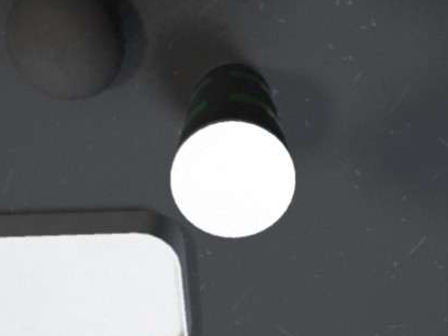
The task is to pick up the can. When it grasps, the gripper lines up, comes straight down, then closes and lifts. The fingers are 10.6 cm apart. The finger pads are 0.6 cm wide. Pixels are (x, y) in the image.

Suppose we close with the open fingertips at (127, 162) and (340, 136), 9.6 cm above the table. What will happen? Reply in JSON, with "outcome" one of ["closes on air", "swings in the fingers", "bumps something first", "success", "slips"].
{"outcome": "success"}
